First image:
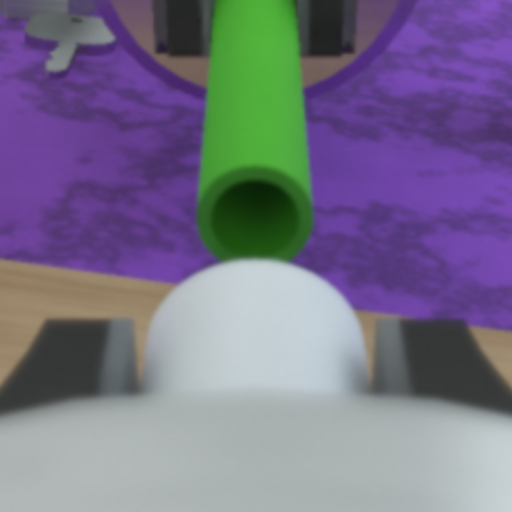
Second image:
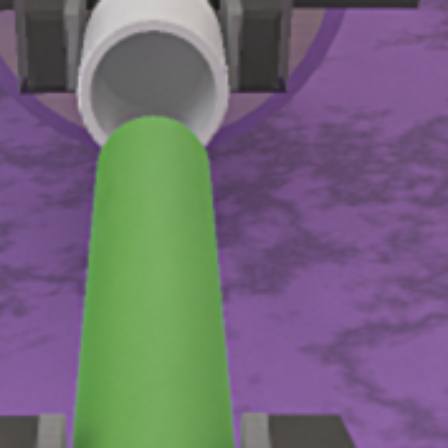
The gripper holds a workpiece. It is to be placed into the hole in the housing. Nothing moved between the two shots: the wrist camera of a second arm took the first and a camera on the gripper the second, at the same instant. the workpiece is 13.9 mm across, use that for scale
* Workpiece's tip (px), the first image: (254, 220)
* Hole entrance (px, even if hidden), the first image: (254, 353)
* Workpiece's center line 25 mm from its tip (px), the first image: (254, 135)
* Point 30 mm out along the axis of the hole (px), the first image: (254, 215)
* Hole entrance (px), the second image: (153, 95)
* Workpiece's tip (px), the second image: (153, 171)
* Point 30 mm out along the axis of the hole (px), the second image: (153, 175)
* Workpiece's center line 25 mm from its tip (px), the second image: (153, 258)
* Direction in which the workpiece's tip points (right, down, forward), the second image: [0.01, -0.59, 0.80]
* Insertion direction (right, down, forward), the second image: [0.01, -0.59, 0.80]
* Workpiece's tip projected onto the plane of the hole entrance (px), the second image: (153, 95)
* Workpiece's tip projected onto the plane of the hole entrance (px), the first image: (254, 353)
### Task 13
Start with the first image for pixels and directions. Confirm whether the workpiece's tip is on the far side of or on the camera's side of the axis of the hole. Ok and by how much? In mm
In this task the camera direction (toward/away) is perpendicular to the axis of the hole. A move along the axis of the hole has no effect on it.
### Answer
0.0 mm
